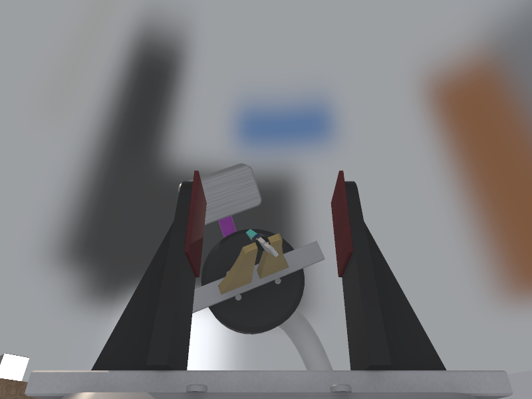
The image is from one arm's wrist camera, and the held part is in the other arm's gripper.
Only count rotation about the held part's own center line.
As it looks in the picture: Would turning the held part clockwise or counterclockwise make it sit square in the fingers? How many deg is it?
Clockwise, 17°
